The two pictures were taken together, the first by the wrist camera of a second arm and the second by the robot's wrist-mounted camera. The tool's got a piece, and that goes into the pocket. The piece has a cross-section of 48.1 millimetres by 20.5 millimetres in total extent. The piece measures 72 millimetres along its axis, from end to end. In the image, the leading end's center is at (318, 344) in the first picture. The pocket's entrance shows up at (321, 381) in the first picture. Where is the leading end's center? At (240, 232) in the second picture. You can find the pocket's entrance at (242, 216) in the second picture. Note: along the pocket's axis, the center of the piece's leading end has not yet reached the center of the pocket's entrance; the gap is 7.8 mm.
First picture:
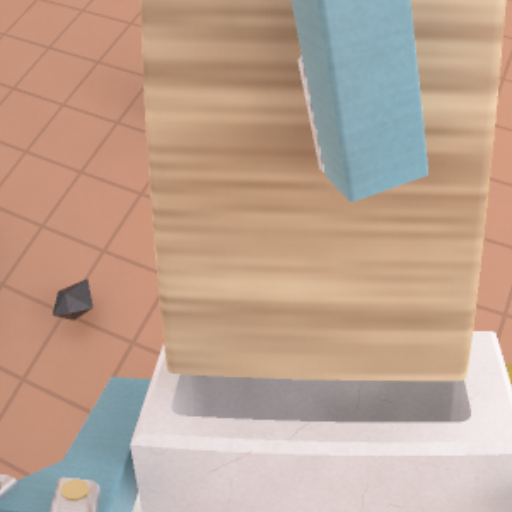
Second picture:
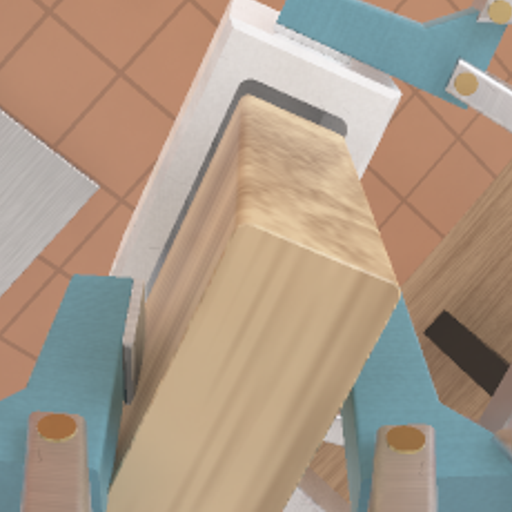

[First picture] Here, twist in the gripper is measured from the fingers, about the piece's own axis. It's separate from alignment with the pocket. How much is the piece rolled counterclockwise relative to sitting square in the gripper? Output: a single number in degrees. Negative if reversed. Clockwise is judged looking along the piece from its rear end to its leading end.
-22
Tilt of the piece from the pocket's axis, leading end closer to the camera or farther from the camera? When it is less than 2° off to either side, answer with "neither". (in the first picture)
neither
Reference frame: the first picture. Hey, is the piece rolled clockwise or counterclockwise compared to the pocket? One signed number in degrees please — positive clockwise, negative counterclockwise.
0
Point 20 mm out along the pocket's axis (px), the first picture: (323, 281)
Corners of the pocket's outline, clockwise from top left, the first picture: (189, 340), (457, 346), (473, 422), (168, 414)
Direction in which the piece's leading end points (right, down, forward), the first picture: [-0.04, 0.93, 0.36]
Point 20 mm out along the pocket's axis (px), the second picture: (241, 251)
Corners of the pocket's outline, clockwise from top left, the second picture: (243, 74), (352, 123), (242, 346), (138, 302)
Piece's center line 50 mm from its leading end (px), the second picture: (237, 349)
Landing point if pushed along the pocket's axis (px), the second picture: (240, 219)
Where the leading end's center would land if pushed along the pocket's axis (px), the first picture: (317, 380)
